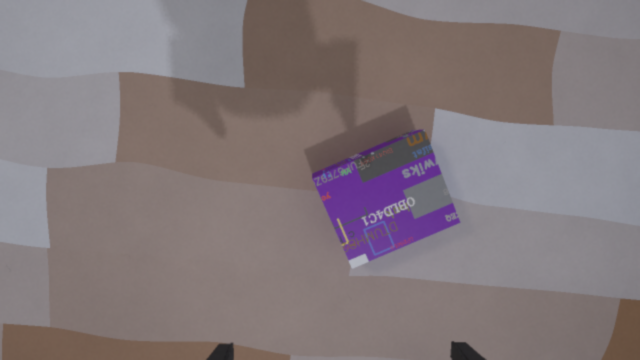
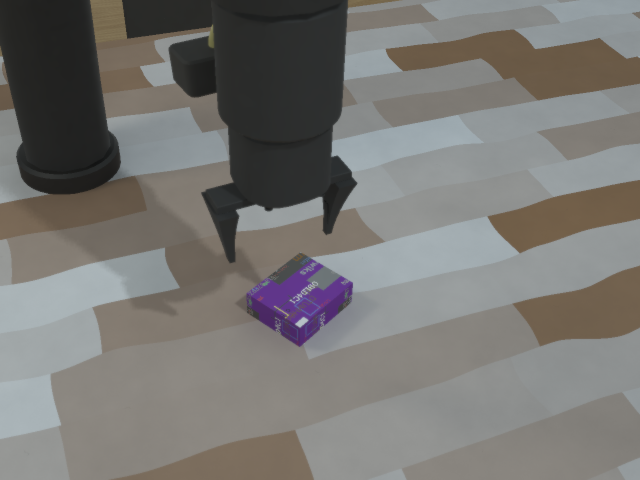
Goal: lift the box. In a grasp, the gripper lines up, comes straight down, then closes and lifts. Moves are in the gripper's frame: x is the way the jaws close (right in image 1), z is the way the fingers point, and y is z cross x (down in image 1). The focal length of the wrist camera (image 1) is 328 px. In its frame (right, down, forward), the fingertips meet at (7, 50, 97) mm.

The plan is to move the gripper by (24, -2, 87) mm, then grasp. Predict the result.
It slips out as the fingers close.
